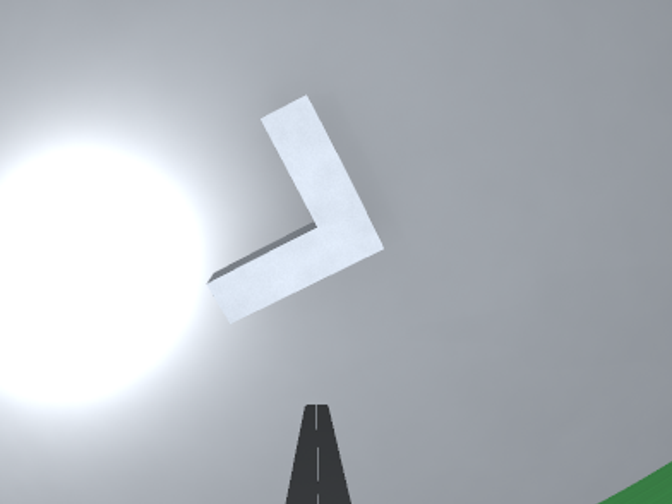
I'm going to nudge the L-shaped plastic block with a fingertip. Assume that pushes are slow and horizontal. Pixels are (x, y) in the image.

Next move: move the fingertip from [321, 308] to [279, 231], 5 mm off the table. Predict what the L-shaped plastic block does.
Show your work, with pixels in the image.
In the image, it goes mostly up.
The center of mass is at [301, 221].
The push's line passes left of the center of mass.
Pushing up, left of the center of mass, turns it clockwise.
Answer: It slides, and turns clockwise by about 25° (seen from above).
